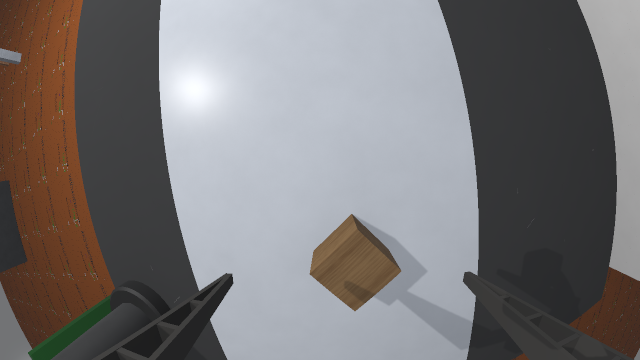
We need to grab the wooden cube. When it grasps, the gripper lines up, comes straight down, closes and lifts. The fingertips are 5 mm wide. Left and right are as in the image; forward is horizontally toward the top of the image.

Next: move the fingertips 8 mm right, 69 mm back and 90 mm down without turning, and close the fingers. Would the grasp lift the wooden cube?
No

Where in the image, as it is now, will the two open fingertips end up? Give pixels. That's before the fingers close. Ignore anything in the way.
[289, 302] and [407, 301]

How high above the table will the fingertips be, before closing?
18 mm

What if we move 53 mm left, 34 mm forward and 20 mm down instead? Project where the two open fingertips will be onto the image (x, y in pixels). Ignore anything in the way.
[151, 188] and [342, 192]

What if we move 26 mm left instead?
[180, 271] and [407, 282]
